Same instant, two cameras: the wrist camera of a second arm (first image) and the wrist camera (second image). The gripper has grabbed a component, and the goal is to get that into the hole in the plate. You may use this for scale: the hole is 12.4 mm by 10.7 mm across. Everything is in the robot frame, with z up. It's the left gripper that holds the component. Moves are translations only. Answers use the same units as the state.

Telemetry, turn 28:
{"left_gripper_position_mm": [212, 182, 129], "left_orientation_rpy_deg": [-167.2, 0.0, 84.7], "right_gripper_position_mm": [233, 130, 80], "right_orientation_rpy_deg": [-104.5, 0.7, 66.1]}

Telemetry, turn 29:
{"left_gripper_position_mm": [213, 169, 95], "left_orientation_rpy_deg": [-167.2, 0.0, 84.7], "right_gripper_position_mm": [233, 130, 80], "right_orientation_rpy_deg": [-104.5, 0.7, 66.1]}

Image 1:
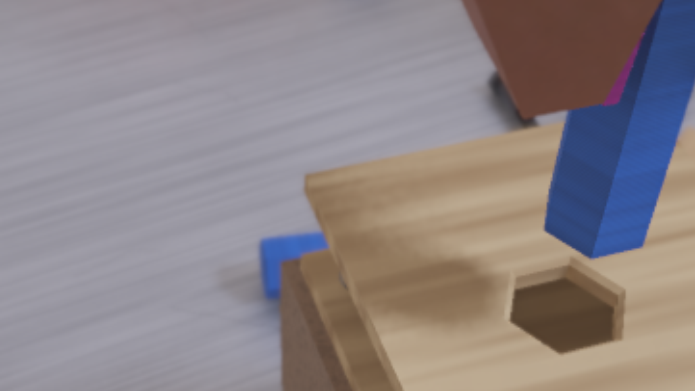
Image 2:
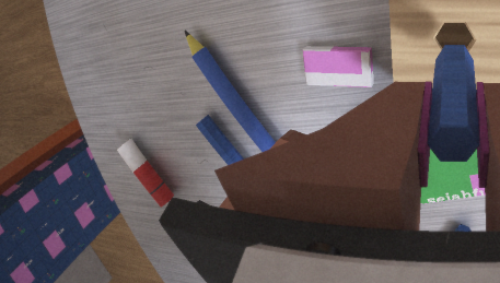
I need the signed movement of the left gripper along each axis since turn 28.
[1, -13, -34]

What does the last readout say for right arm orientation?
[-104.5, 0.7, 66.1]

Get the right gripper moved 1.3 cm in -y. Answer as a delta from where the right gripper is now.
[0, -13, 0]
